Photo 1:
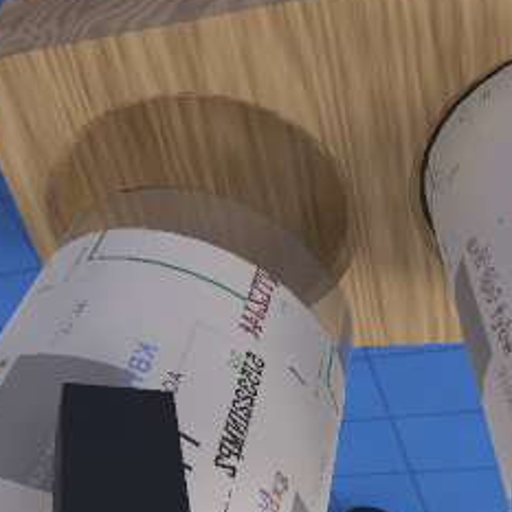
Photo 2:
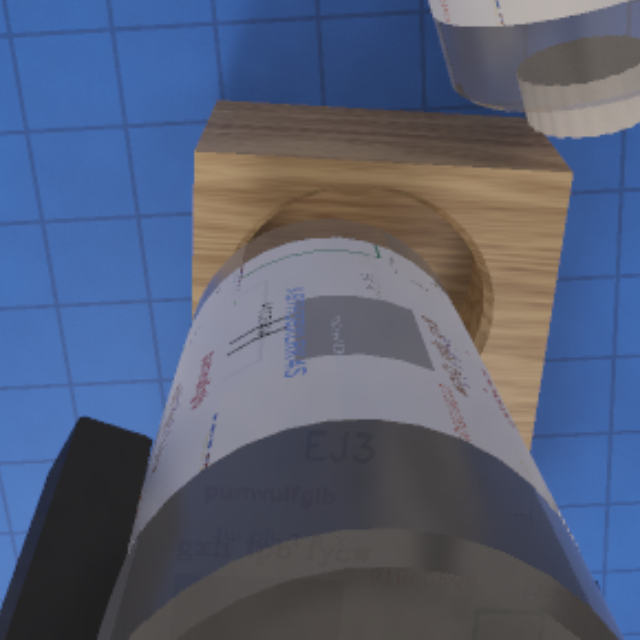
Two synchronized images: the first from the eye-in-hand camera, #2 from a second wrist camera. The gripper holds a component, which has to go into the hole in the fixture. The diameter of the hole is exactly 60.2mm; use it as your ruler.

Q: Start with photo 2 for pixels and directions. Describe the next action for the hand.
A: Swing the component's back end 3° left and 11° away from the camera, pivoting on its leading end. Shift the component 7 mm right. Then guide it straight in.
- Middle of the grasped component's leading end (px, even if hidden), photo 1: (198,298)
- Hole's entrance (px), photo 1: (195,224)
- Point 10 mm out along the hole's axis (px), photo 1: (190,257)
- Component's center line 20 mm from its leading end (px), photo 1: (167,377)
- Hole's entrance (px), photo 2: (356,310)
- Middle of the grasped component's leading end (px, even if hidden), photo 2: (324,347)
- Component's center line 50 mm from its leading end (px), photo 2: (338,506)
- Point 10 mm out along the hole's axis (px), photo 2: (358,337)
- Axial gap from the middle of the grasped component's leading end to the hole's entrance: 14 mm
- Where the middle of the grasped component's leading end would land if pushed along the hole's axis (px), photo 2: (324,309)
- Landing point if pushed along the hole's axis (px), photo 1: (204,250)
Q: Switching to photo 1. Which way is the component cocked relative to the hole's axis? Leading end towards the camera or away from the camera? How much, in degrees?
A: Towards, 1°
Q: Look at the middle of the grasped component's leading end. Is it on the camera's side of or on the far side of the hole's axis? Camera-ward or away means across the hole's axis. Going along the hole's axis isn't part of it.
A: Far side
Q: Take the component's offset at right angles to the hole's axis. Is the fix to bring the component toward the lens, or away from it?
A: Toward the lens, 7 mm.
